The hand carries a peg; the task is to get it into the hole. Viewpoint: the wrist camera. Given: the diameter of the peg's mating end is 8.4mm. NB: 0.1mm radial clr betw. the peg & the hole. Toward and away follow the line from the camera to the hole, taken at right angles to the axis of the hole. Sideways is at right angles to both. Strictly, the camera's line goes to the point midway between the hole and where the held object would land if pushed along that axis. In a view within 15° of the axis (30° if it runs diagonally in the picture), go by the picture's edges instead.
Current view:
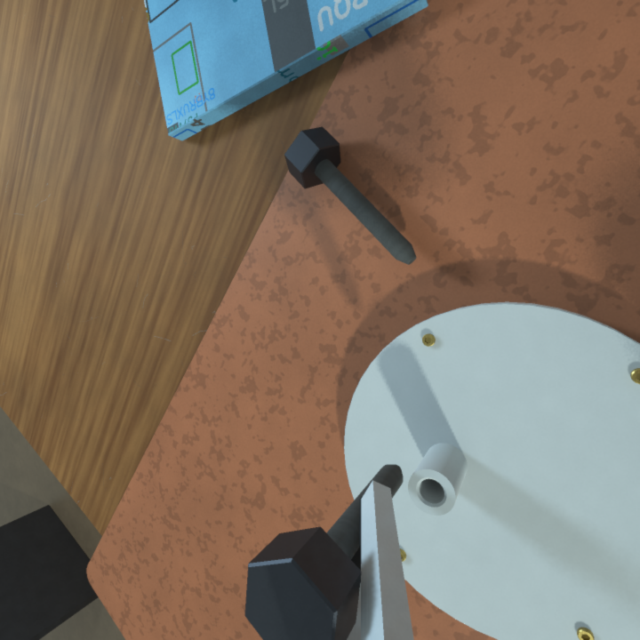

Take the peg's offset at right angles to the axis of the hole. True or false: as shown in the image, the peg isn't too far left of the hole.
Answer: False
